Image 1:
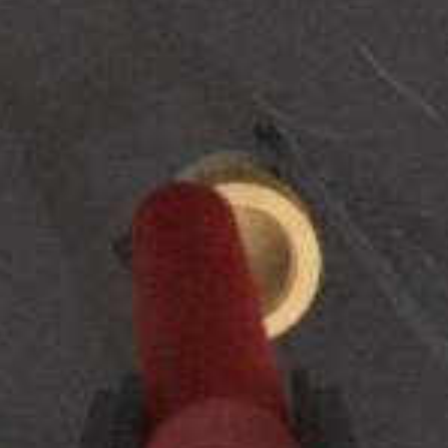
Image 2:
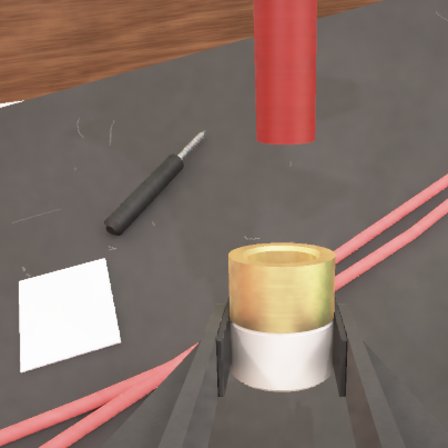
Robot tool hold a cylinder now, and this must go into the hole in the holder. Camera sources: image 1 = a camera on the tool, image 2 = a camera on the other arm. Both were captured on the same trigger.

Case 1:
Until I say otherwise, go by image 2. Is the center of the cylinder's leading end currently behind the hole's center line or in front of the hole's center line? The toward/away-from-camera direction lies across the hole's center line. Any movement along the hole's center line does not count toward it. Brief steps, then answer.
Image 2: leading end at (285, 140), hole at (281, 253)
Image 1: leading end at (185, 232), hole at (236, 265)
Let g be the gap along the axis, d the offset away from image 2's camera, and s the offset to the right in image 2
s ≈ 0.8 mm
In image 2 it looks 23.4 mm out along the axis: 0.97 g + 0.22 d = 23.4
In image 1 it looks -4.1 mm out along the axis: 0.25 g - 0.81 d - 0.54 s = -4.1
Solving: g = 21.6 mm, d = 11.2 mm
=> behind
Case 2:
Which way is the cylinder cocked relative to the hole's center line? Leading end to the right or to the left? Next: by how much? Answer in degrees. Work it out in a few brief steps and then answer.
Leading end at (285, 140)
20 mm back along its center line: (285, 34)
If it were straight, that would be at (286, 35)
The difference has a component of 0.8 px to the left
At about 5.11 px/mm, that's 0.8 / 5.11 = 0.2 mm
Its tail end leans asin(0.2 / 20) = 1° that way, so its leading end points to the right
=> 1° right
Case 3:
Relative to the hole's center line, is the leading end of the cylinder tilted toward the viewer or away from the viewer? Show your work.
Leading end at (285, 140)
20 mm back along its center line: (285, 34)
If it were straight, that would be at (286, 35)
The difference has a component of 1.8 px toward the viewer
At about 0.8 px/mm, that's 1.8 / 0.8 = 2.2 mm
Its tail end leans asin(2.2 / 20) = 6° that way, so its leading end points away from the viewer
=> away
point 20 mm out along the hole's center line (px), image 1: (240, 308)
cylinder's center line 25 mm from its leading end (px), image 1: (197, 314)
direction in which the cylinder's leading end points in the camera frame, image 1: [-0.06, -0.35, 0.94]
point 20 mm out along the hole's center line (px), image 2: (281, 149)
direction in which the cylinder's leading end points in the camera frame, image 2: [0.01, 0.93, 0.36]
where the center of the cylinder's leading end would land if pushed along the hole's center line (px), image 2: (285, 242)
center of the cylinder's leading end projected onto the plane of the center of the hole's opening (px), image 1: (187, 194)
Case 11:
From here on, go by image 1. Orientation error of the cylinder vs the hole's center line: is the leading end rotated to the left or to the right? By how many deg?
4° left
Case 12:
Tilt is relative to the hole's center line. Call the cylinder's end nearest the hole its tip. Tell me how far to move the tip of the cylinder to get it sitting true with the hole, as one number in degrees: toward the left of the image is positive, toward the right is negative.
-4°
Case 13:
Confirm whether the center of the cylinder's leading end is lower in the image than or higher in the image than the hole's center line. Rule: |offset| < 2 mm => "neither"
higher
